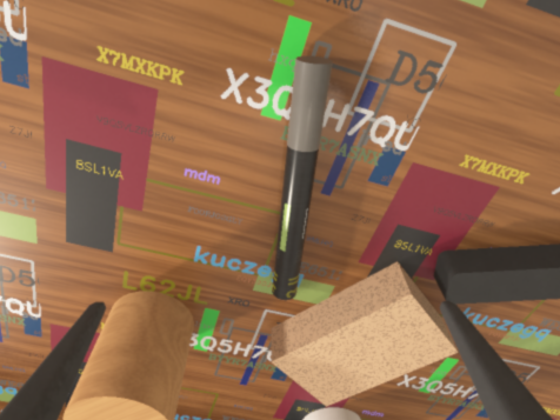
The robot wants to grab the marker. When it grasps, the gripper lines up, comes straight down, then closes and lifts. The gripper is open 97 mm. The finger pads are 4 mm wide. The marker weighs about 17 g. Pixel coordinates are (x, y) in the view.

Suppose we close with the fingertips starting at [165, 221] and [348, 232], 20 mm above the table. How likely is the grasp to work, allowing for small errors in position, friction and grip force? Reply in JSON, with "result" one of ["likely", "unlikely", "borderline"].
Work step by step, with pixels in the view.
Way in: clear.
Between the pads: nothing. They close 4 mm short of it.
Answer: {"result": "unlikely"}
